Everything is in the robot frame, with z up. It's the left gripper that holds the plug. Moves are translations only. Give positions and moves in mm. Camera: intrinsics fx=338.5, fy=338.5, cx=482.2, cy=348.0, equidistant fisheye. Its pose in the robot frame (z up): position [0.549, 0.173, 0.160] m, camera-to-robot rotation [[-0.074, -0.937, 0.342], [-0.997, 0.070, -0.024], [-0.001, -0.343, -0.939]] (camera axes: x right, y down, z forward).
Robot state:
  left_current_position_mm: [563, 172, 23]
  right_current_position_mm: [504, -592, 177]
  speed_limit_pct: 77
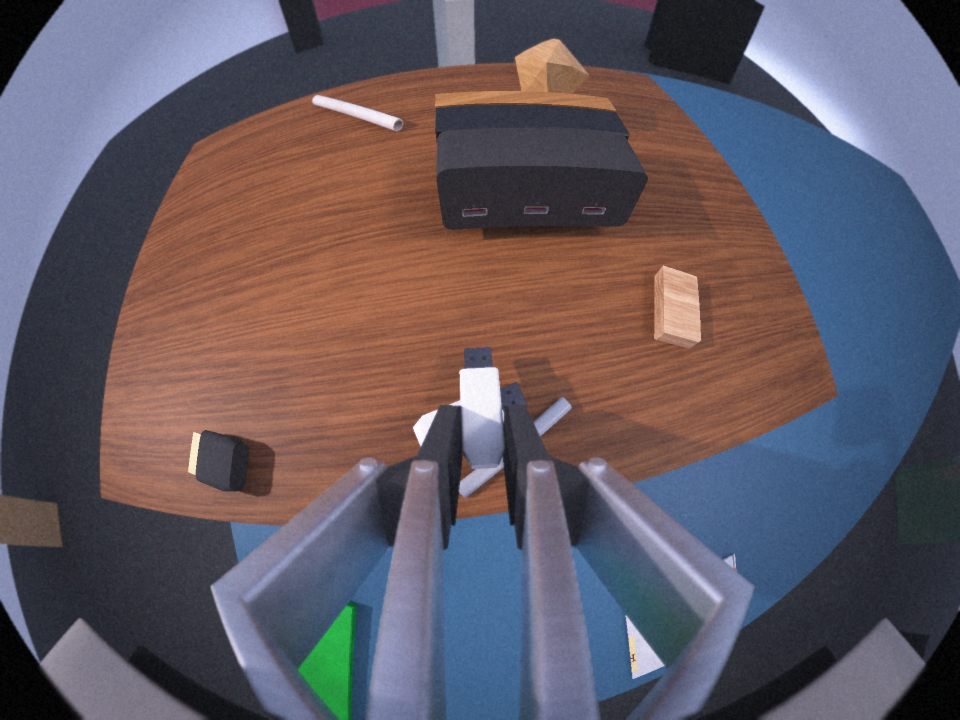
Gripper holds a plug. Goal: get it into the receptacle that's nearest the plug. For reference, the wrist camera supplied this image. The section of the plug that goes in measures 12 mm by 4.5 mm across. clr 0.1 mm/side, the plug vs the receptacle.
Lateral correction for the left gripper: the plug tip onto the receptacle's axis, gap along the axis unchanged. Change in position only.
[0, -4, 8]
